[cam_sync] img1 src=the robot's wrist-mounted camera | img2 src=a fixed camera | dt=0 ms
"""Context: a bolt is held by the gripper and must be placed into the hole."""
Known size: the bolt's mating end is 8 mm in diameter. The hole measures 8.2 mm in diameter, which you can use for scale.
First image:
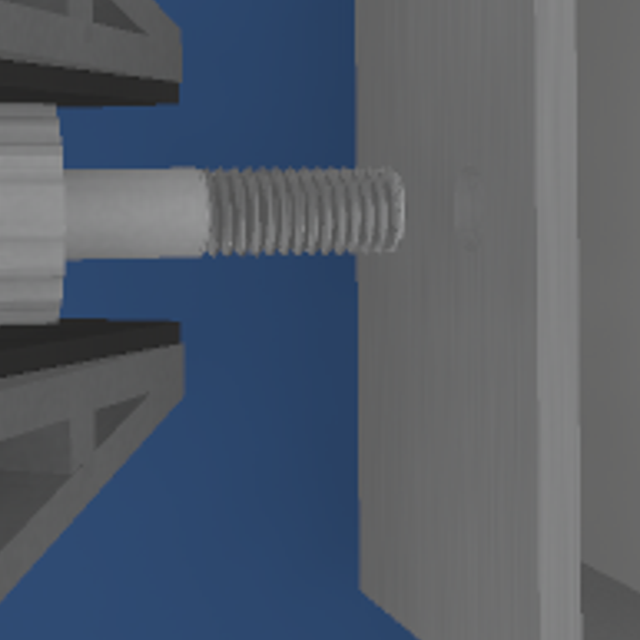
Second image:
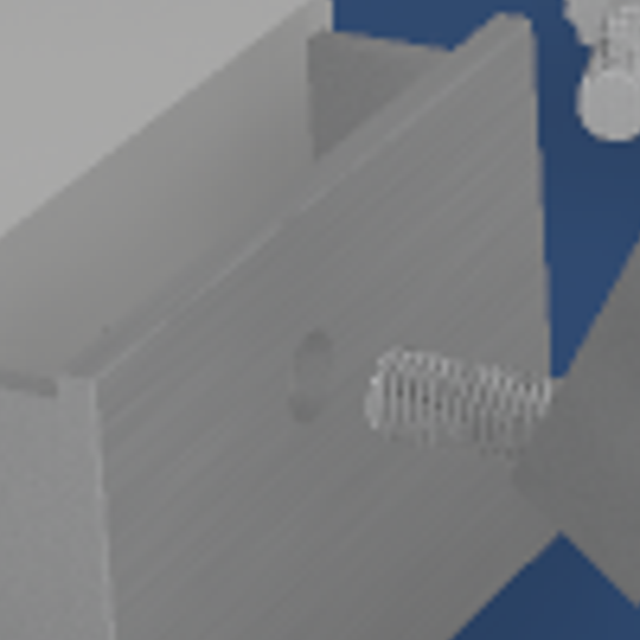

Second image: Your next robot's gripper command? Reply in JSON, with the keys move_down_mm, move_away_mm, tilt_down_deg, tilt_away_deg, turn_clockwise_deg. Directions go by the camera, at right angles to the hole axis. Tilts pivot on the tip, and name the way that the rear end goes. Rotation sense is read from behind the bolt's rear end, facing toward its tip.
{"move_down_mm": 0.0, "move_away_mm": 0.0, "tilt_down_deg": 0, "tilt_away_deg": 0, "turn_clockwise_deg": 0}
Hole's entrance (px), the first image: x=469, y=209
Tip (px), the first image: x=392, y=210
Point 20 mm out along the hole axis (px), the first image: x=258, y=211
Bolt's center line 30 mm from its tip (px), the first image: x=57, y=214
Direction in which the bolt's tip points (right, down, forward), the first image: [0.95, -0.01, 0.31]
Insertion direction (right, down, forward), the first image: [0.95, 0.00, 0.31]
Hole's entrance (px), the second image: x=311, y=377
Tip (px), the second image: x=387, y=392
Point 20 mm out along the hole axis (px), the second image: x=517, y=417
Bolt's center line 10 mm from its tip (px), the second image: x=491, y=412
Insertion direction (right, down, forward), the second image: [-0.87, -0.08, 0.49]
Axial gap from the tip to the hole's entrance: 0.007 m
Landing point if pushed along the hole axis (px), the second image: x=311, y=377
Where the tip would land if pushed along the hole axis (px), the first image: x=469, y=209
